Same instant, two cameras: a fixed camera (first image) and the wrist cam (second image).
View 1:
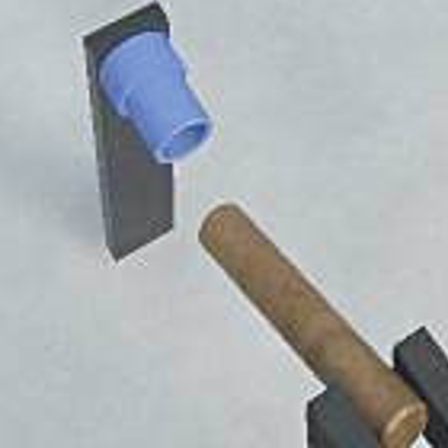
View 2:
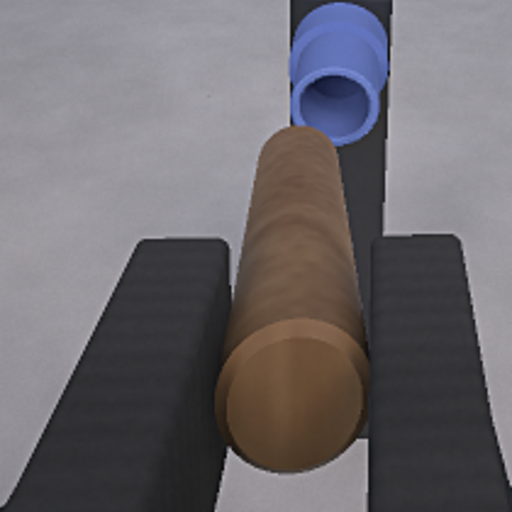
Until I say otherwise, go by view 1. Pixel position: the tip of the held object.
(217, 223)

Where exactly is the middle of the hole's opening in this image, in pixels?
(185, 142)

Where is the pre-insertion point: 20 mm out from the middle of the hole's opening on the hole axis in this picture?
(225, 205)

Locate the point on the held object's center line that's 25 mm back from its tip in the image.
(278, 290)

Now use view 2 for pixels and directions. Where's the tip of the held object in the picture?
(298, 162)

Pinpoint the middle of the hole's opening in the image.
(334, 108)

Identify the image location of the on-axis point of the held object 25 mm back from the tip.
(297, 214)

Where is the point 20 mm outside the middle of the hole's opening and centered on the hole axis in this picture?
(328, 166)

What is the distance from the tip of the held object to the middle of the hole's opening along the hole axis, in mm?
24.2

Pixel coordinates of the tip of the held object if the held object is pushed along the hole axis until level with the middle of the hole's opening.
(309, 92)

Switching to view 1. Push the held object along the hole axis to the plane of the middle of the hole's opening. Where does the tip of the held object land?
(169, 144)

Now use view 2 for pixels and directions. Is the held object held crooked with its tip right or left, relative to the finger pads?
Left

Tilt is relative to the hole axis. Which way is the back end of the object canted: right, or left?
It's canted right.

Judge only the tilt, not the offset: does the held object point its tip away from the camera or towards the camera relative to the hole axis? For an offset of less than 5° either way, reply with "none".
Away

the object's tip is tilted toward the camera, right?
no

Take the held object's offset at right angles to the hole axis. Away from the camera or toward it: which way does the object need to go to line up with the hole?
away

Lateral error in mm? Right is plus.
-5.2 mm

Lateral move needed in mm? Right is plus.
5.2 mm
